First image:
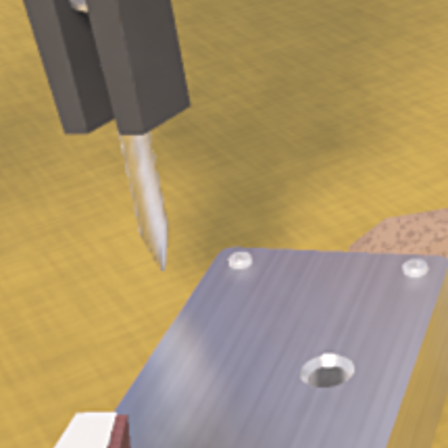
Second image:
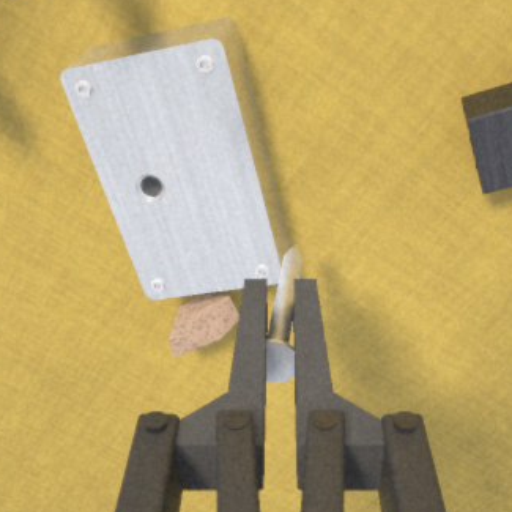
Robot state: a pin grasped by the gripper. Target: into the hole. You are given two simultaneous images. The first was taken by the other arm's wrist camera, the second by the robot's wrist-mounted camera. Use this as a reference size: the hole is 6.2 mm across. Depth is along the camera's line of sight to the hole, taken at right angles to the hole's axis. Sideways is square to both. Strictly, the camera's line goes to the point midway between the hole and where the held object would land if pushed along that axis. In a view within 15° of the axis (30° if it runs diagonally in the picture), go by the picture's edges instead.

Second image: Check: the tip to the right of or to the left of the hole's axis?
Right
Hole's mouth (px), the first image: (327, 371)
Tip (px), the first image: (162, 270)
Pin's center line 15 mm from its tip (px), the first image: (147, 197)
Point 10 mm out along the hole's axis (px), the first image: (319, 318)
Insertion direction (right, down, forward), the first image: [0.11, 0.89, 0.44]
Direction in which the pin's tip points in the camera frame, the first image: [0.11, 0.89, 0.45]
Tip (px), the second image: (295, 245)
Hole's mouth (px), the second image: (150, 188)
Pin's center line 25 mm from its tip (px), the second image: (286, 293)
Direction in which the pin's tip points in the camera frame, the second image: [0.11, -0.58, 0.81]
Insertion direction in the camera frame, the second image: [0.11, -0.59, 0.80]
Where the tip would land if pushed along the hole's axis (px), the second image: (296, 240)
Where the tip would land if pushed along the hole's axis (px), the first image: (165, 283)
